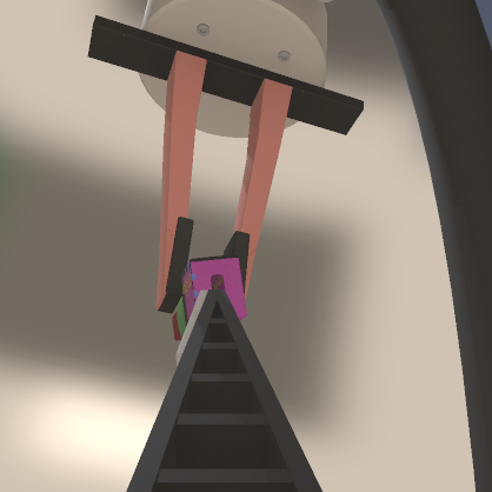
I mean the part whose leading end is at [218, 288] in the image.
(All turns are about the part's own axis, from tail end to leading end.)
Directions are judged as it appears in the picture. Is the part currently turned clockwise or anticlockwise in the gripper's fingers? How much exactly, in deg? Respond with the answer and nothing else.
Anticlockwise, 18 degrees

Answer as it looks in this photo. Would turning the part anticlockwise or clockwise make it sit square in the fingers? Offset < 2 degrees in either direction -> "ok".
Clockwise

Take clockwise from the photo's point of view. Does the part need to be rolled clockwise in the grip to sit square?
Yes
